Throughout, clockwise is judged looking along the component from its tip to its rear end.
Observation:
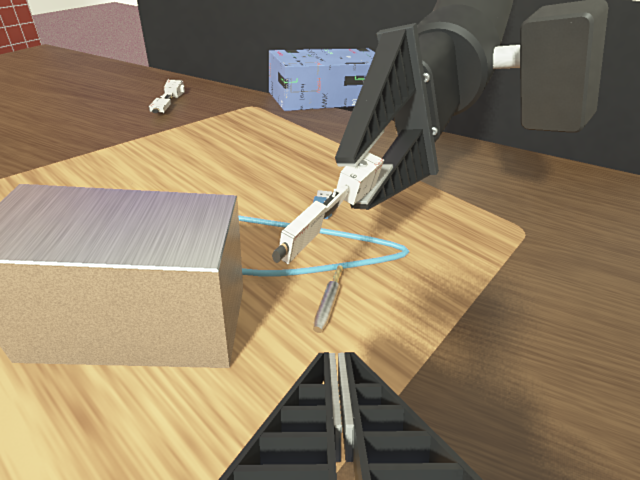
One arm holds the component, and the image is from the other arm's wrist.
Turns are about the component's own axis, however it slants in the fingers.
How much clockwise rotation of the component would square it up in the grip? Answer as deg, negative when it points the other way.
-27

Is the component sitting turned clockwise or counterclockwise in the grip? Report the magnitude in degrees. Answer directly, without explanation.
Clockwise, 27°
